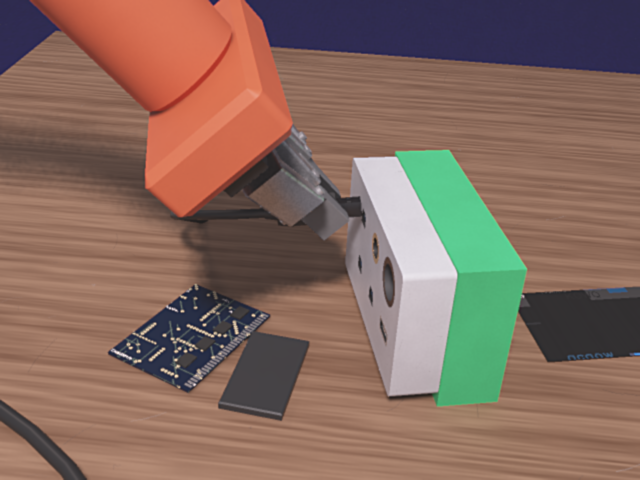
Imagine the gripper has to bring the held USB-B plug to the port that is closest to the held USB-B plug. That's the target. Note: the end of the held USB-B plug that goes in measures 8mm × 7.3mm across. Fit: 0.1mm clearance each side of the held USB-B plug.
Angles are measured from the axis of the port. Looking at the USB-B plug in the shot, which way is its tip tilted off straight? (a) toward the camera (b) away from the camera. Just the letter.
a
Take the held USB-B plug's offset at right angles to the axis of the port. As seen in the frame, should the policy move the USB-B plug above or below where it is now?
Below
